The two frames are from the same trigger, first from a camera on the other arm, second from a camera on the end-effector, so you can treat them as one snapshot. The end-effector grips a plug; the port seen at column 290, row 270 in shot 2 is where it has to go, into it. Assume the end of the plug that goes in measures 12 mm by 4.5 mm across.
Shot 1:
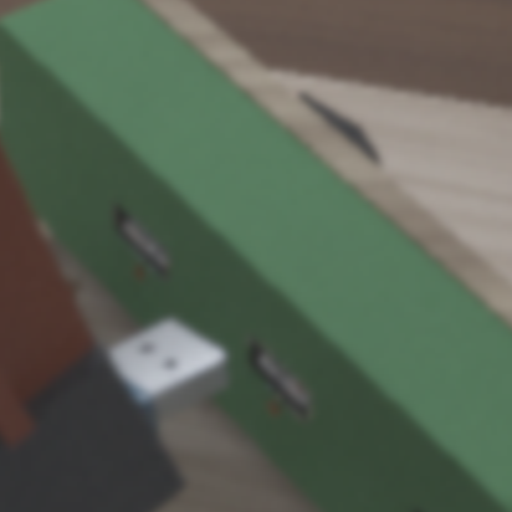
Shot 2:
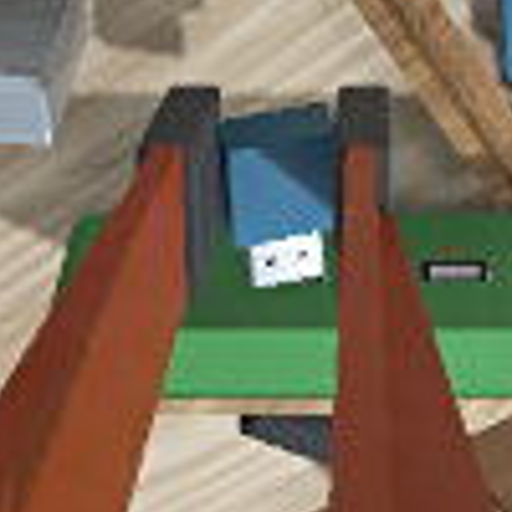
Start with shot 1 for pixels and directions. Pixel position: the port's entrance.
x=278, y=378

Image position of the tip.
x=200, y=352

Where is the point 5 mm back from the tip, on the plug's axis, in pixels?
x=166, y=369

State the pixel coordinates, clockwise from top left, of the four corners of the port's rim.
x=250, y=335, x=309, y=394, x=306, y=422, x=248, y=363

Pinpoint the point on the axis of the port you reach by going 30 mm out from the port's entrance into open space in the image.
x=84, y=478

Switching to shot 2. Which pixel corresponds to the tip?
x=285, y=271

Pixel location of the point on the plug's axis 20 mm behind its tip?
x=280, y=188

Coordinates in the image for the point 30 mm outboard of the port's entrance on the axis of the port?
x=284, y=154

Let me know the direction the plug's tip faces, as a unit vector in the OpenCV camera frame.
[0.00, 0.83, 0.56]

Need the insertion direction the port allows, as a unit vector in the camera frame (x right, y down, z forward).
[0.00, 0.82, 0.57]

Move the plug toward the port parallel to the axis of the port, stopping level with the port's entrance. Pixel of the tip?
x=287, y=319

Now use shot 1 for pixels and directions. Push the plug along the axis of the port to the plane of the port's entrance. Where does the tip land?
x=283, y=310

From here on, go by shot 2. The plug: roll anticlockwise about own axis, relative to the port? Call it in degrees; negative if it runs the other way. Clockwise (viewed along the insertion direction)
16

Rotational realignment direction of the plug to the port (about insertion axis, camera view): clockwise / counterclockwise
clockwise

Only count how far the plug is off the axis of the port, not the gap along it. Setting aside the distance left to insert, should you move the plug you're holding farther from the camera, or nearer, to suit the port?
Farther

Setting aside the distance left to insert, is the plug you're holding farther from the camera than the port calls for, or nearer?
Nearer

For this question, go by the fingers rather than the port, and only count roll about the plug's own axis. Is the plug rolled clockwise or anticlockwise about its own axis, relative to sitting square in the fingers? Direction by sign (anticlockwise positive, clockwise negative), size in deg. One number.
16

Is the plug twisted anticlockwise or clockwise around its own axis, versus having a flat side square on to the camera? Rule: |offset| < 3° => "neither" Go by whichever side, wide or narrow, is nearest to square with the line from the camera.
anticlockwise

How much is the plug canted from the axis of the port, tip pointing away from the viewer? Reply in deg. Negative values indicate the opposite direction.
-1

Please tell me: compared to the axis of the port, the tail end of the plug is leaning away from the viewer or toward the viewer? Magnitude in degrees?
1° away

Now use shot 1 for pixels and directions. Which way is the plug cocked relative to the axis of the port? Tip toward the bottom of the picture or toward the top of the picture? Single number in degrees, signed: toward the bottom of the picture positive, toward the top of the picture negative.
0

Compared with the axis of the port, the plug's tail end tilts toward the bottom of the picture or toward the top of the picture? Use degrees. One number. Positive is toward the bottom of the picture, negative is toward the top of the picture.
0
